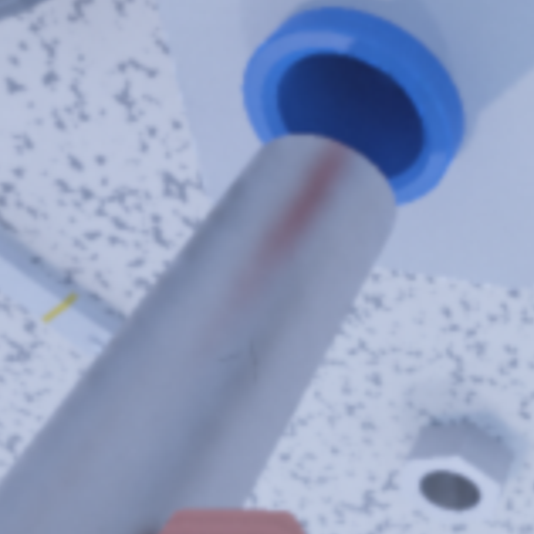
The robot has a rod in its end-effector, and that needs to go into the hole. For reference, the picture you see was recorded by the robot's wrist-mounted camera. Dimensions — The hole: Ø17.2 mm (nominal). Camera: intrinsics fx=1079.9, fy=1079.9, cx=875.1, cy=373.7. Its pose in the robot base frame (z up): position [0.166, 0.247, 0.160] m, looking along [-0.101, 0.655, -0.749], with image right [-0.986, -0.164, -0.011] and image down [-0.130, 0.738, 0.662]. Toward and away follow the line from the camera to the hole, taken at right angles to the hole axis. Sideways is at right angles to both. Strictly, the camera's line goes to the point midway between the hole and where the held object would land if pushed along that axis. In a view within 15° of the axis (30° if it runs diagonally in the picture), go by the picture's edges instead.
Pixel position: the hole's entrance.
(347, 124)

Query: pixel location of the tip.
(329, 187)

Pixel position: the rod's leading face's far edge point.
(305, 219)

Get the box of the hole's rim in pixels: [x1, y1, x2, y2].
[272, 57, 421, 185]

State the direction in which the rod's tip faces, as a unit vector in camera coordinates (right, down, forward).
[-0.03, -0.67, 0.74]

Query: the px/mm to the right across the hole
9.4

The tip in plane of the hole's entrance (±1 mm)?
No

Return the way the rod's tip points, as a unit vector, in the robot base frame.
[0.04, 0.00, -1.00]

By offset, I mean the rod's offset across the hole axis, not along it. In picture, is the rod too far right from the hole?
Yes

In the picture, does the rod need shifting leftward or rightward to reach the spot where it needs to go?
It needs shifting leftward.

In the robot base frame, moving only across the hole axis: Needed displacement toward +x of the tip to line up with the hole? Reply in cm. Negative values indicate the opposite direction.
0.2

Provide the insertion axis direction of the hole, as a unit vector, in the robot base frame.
[0.00, 0.00, -1.00]

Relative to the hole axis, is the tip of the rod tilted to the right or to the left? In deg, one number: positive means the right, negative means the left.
-2

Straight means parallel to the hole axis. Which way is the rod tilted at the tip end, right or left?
Left
